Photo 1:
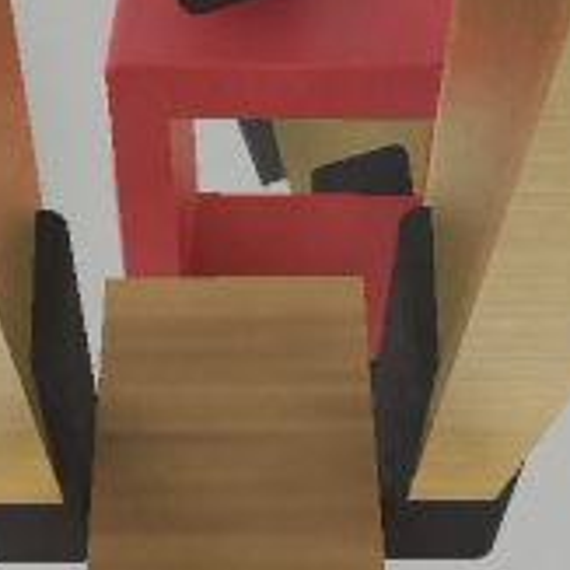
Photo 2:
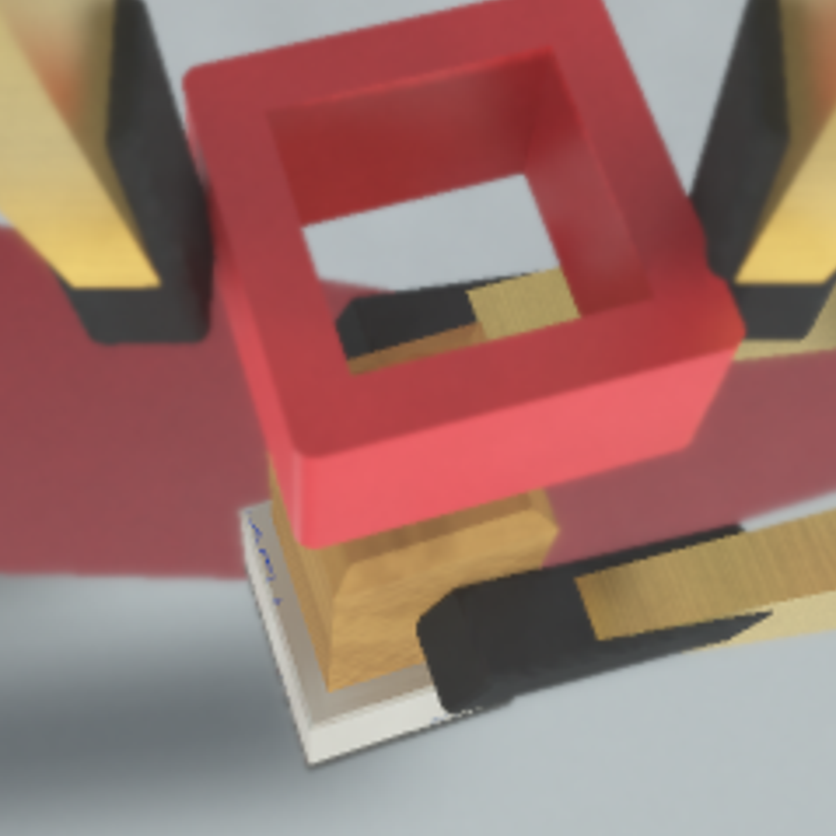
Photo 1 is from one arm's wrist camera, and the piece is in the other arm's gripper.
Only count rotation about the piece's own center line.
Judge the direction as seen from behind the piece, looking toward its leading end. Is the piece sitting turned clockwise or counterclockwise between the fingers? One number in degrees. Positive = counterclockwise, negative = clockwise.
18
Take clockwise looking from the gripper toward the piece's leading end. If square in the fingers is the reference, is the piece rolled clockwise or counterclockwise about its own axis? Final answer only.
Counterclockwise
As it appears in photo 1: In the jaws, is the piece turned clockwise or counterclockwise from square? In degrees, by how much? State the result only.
Clockwise, 18°
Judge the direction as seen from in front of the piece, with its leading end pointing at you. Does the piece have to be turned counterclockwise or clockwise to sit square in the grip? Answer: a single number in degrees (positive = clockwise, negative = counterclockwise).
-18
